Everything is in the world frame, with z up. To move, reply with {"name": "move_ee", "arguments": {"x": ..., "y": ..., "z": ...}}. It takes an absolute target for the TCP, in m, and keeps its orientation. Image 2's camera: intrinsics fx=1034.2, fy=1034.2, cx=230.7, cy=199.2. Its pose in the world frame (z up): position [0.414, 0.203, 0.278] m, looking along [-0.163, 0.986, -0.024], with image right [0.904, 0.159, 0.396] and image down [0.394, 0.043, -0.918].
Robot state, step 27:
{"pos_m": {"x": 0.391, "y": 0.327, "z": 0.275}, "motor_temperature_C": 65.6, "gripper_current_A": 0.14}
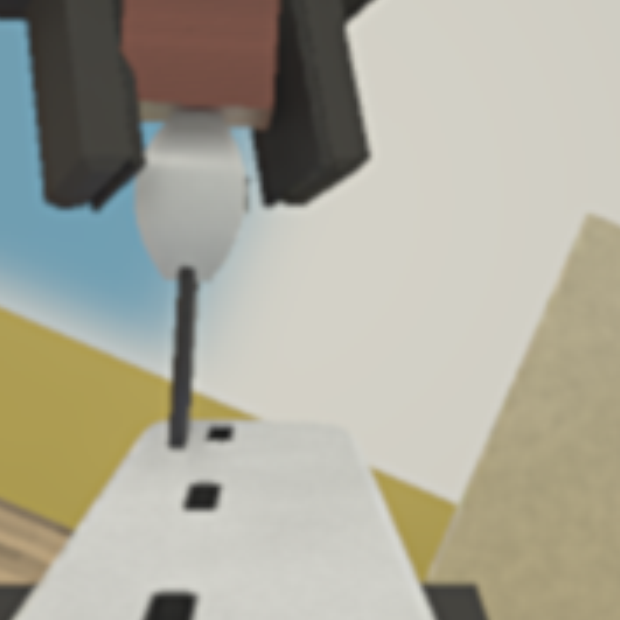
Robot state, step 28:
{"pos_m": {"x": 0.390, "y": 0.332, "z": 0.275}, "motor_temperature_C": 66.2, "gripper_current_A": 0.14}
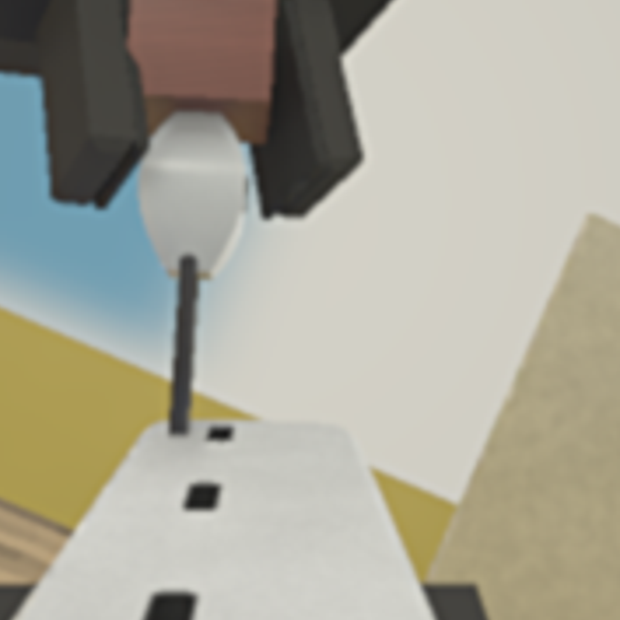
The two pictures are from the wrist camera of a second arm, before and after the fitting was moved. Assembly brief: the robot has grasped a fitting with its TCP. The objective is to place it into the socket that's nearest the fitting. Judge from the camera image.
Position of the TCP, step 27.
{"x": 0.391, "y": 0.327, "z": 0.275}
